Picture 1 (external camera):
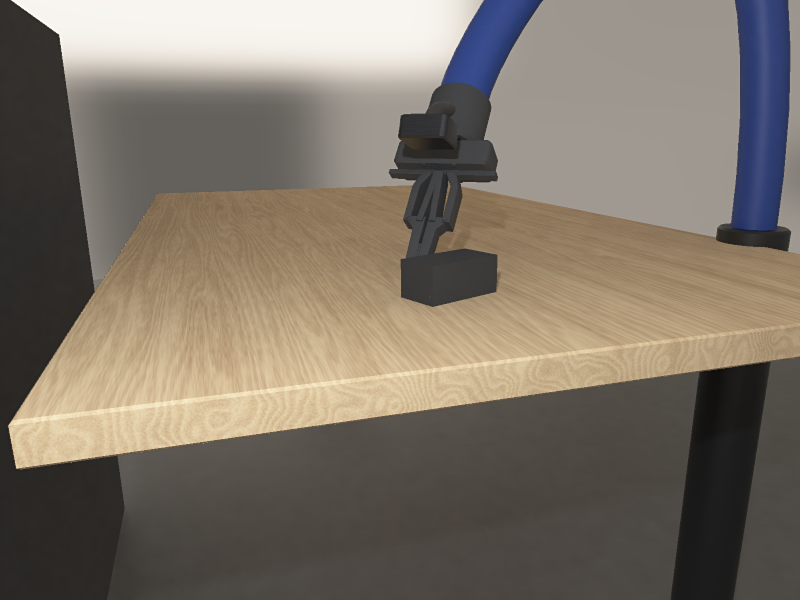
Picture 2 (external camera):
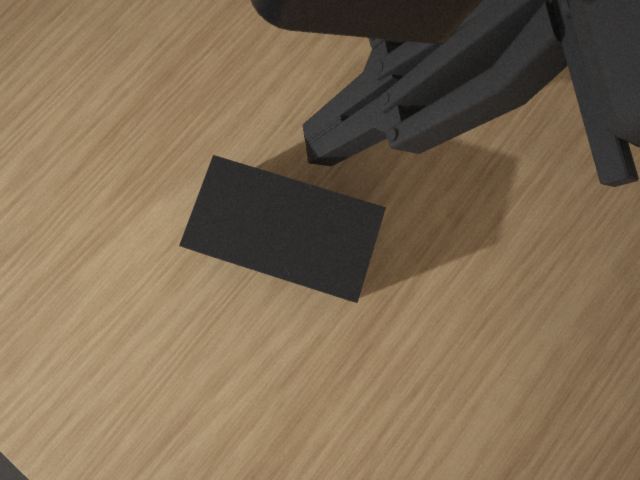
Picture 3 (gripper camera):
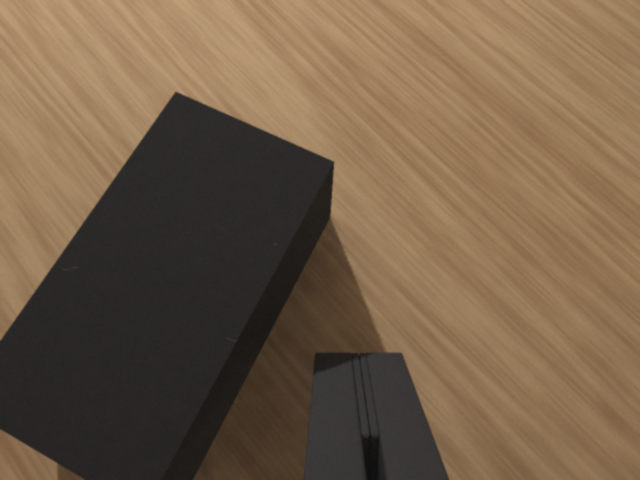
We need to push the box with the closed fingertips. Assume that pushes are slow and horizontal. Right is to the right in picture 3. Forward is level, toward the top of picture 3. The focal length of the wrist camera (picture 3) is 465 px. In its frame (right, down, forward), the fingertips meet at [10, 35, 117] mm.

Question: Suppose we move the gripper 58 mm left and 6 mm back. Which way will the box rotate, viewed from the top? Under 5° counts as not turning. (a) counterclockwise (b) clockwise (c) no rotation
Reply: b
